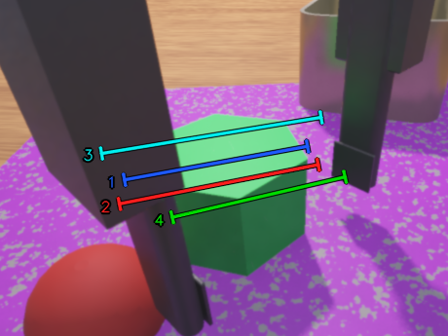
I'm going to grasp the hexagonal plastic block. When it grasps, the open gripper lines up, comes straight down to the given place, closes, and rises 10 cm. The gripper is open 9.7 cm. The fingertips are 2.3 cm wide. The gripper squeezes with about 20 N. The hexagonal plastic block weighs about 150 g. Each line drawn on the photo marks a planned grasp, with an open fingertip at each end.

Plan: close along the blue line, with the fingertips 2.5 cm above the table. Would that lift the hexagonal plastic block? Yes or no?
Yes
